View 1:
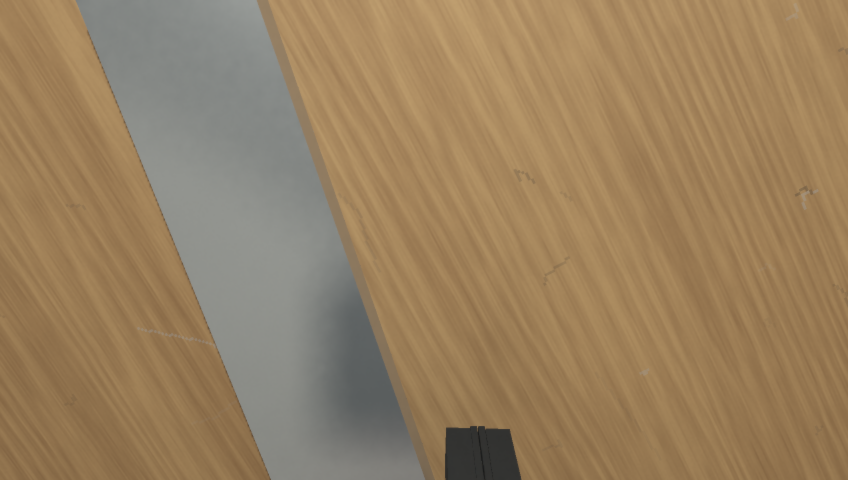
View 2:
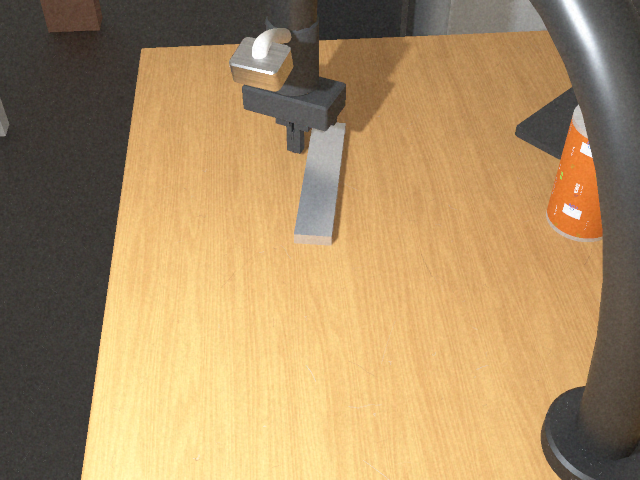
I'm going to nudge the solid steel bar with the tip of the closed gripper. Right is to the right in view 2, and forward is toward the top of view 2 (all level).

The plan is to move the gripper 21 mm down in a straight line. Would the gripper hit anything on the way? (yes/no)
yes
